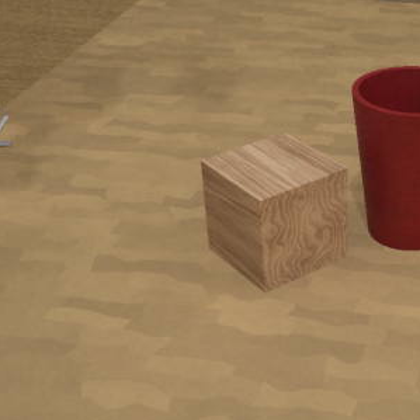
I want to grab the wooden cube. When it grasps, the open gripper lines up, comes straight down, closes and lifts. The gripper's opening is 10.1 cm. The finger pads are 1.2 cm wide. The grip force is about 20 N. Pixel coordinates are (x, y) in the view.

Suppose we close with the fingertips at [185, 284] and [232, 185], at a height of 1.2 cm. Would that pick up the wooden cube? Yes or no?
No
